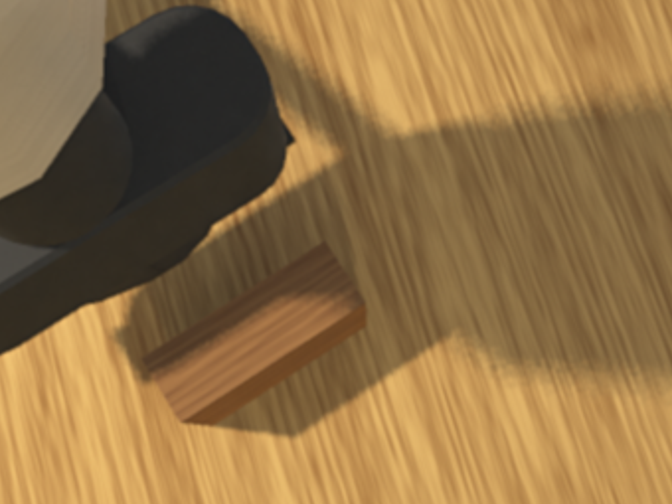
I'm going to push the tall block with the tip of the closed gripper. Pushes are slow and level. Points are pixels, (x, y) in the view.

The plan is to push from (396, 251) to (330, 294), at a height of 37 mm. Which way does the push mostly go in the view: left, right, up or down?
left

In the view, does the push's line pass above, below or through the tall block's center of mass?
Through it

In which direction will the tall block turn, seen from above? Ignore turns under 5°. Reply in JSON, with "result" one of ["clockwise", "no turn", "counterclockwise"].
{"result": "no turn"}
